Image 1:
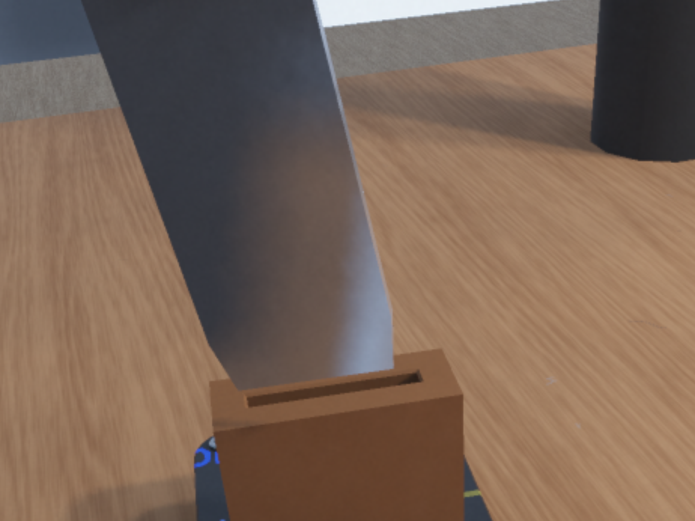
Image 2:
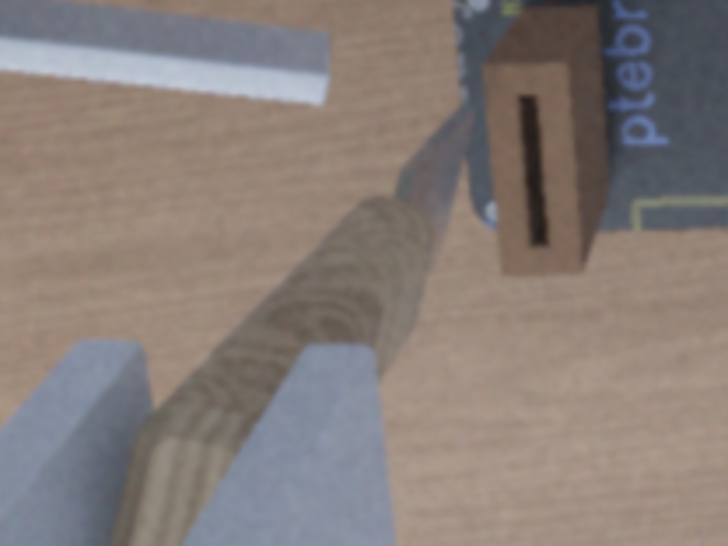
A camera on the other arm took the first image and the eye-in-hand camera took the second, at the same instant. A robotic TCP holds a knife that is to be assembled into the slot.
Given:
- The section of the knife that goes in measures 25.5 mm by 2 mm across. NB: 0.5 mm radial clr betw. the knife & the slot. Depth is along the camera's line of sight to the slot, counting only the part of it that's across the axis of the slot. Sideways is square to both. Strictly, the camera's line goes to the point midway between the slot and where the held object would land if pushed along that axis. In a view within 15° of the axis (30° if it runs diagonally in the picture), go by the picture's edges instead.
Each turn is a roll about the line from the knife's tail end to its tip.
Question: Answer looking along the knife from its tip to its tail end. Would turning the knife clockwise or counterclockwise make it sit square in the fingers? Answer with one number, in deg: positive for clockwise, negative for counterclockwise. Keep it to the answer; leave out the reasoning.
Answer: +14
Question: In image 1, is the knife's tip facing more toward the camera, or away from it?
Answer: Away
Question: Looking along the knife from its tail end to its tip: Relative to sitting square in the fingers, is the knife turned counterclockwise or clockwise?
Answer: Clockwise
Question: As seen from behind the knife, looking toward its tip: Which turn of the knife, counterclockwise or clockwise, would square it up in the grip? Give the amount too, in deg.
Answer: 14° counterclockwise
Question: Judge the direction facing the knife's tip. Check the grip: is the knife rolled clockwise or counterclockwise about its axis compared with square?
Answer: Counterclockwise
